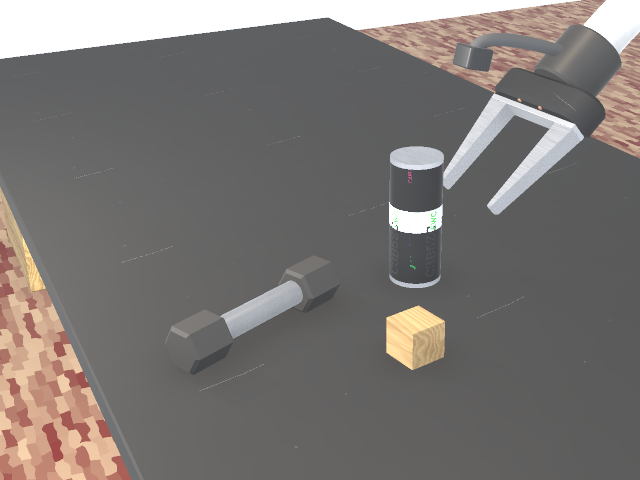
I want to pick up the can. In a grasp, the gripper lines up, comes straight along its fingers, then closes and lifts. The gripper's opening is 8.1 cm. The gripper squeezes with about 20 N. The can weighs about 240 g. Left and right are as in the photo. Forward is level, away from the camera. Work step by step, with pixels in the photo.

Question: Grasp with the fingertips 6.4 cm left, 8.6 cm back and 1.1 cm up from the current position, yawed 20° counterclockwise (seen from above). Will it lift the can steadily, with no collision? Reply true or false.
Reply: Open fingertips: [383, 212] and [448, 232]
Their height above the table: 6.3 cm
Way in: clear.
The fingers overlap it by 4.2 cm from their tips.
Width at the pads: 5.2 cm
Once gripped, the pads press on it head-on.
Weight: about 240 g
Center of mass: [415, 217]
The pads can hold that.
Answer: true
